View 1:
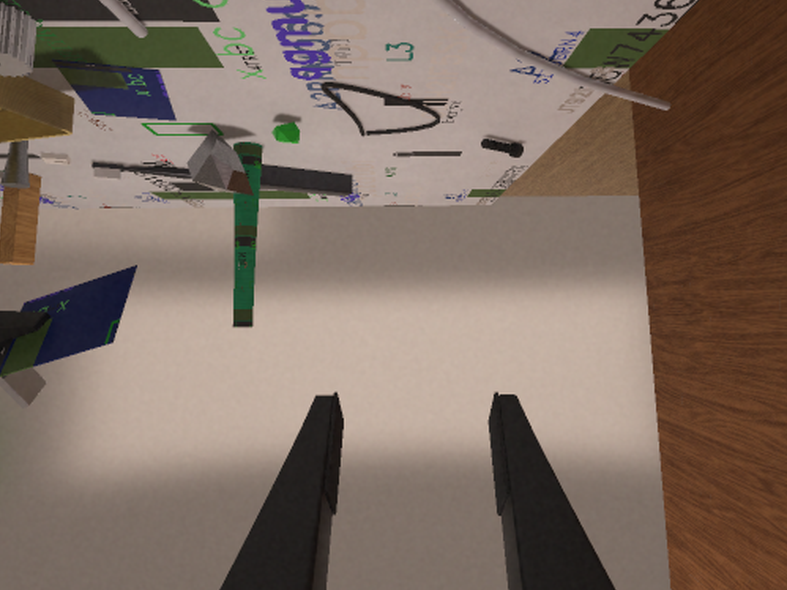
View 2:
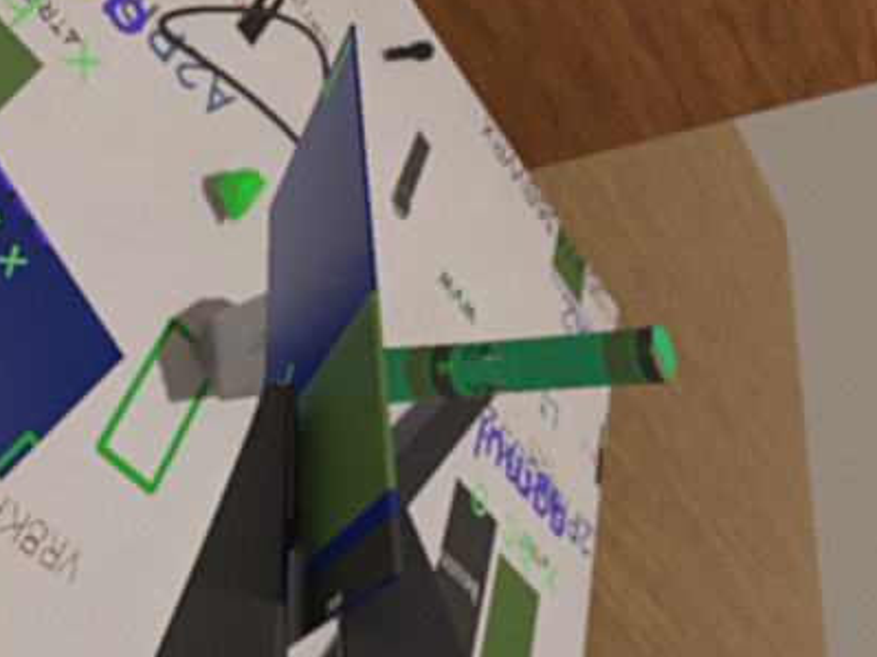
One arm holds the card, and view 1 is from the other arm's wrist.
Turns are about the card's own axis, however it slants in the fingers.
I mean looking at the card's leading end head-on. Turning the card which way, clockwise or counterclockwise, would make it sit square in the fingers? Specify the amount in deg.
clockwise, 18°
